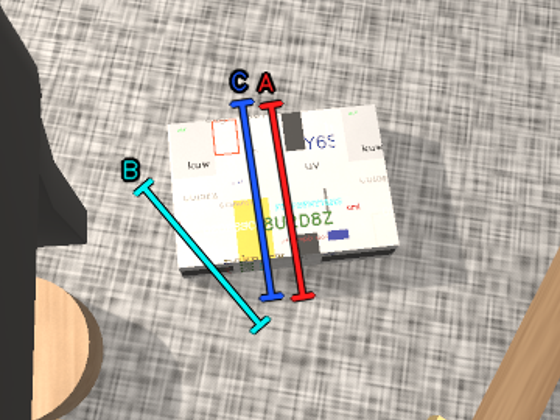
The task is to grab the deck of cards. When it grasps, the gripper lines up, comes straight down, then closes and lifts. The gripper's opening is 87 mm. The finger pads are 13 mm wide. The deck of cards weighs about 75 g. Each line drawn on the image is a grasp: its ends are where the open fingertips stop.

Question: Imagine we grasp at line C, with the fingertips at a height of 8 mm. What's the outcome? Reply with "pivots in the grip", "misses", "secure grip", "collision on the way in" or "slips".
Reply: secure grip
